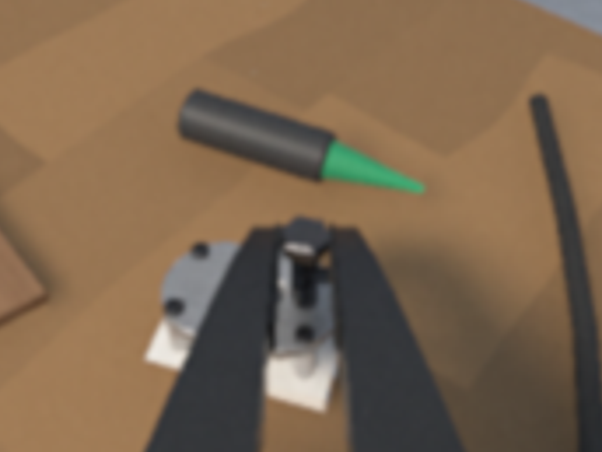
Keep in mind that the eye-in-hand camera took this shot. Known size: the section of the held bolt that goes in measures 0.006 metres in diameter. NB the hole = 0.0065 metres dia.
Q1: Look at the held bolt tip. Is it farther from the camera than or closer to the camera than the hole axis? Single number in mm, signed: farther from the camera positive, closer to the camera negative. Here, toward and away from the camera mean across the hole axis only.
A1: -3.8

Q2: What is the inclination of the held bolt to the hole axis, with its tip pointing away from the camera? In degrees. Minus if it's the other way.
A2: 0

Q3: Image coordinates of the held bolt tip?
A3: (305, 300)

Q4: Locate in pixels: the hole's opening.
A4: (271, 292)

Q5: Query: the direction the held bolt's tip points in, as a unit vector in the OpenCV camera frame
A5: [0.00, 0.72, 0.69]

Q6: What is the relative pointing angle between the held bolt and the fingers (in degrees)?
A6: 69°

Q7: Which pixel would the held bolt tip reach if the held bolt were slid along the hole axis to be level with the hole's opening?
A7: (305, 305)

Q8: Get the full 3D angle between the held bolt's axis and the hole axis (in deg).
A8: 0°

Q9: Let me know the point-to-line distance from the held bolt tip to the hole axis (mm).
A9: 8.3 mm
